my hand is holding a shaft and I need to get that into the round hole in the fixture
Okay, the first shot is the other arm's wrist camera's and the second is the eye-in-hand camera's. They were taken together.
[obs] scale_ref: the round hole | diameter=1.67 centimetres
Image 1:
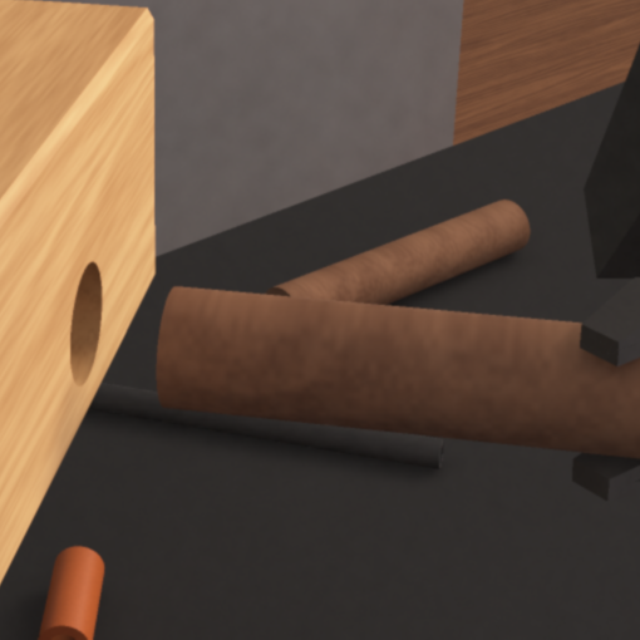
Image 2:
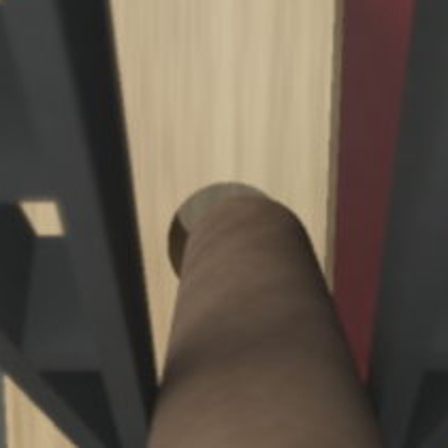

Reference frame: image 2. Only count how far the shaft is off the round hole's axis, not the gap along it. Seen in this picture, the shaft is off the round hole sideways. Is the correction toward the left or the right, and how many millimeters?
Toward the left, 2.2 mm
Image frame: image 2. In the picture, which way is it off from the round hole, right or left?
right
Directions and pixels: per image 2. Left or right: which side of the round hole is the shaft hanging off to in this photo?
right
